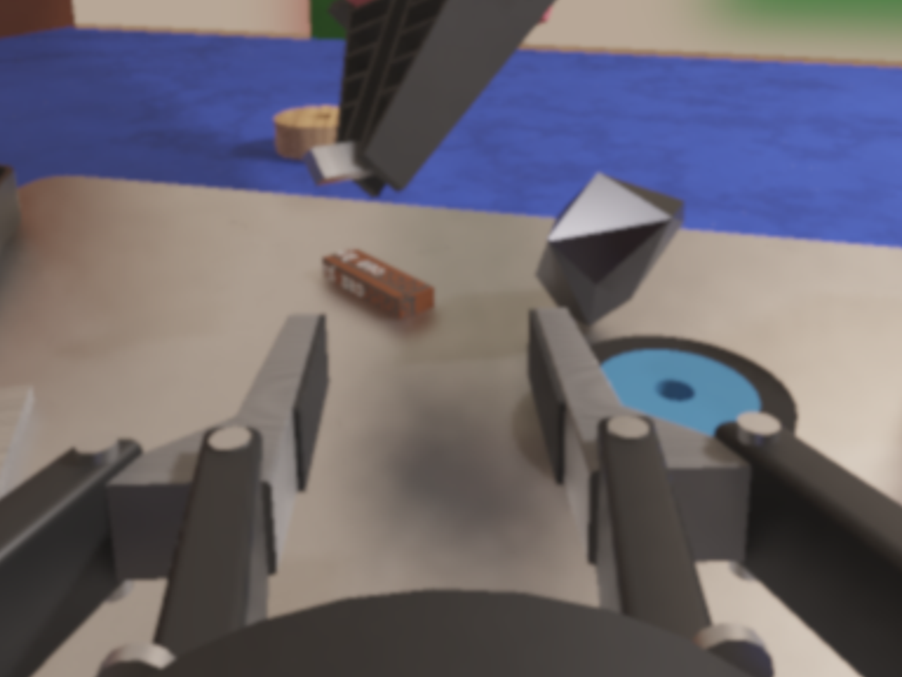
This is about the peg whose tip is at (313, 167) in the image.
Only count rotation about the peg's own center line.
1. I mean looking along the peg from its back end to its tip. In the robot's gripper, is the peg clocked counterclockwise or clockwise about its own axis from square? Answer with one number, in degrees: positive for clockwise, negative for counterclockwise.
17.9

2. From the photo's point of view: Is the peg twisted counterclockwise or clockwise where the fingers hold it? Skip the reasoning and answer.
counterclockwise
